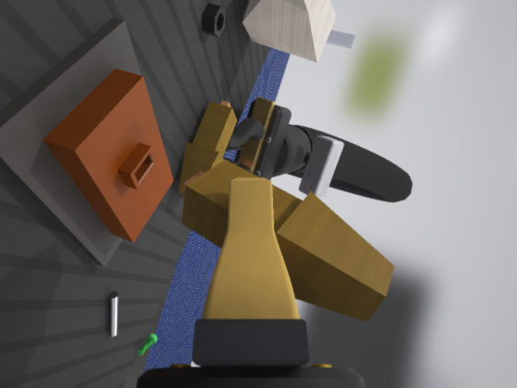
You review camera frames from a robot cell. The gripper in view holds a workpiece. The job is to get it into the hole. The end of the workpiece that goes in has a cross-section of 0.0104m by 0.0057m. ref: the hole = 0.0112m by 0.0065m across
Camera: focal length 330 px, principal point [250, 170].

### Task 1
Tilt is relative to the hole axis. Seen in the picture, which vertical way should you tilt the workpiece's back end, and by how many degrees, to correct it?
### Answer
Up, 10°
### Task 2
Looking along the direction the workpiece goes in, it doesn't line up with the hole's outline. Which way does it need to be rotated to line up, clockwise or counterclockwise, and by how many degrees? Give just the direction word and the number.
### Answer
counterclockwise 22
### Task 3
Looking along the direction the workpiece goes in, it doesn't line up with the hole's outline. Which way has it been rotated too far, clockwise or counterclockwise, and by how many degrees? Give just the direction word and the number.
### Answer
clockwise 22
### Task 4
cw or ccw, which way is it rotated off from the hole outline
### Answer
cw
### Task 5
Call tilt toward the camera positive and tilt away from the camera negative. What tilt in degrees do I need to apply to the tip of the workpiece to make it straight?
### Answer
+7°
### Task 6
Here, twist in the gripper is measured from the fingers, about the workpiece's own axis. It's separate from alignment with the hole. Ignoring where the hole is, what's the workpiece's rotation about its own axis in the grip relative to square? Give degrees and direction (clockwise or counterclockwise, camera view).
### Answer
25° clockwise
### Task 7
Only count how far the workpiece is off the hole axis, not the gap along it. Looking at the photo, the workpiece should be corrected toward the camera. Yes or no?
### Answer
No
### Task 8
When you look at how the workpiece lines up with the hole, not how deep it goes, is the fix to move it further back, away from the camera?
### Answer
Yes
